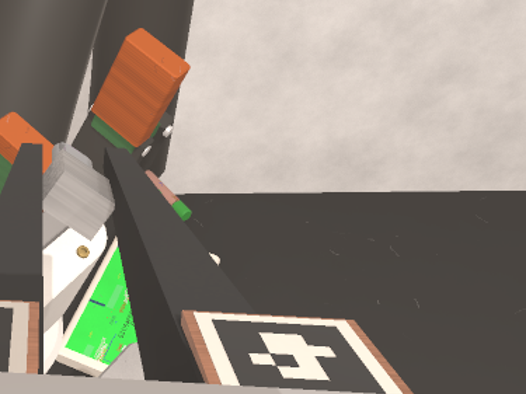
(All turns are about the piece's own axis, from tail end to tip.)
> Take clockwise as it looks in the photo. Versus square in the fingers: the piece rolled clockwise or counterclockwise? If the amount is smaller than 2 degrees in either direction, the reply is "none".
Clockwise
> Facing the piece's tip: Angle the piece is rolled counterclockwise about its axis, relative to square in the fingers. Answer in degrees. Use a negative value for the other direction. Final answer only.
+32
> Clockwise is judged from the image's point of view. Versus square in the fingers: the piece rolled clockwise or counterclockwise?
Clockwise
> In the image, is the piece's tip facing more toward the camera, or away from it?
Away
